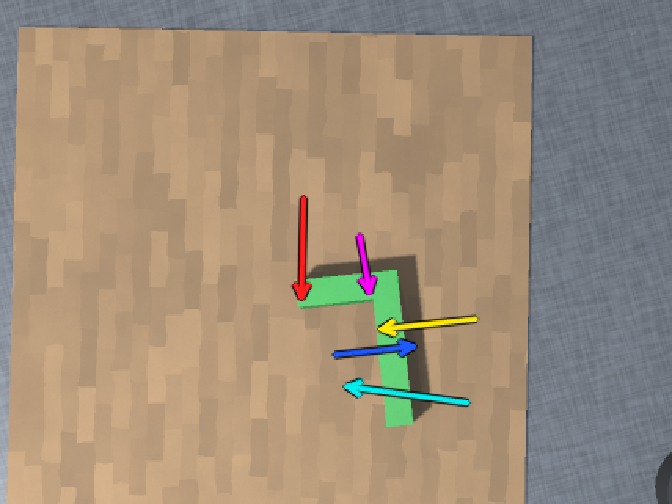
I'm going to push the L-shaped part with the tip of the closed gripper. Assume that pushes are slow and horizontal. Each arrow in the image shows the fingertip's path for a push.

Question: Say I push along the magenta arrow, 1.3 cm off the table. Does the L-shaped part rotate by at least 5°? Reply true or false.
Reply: false
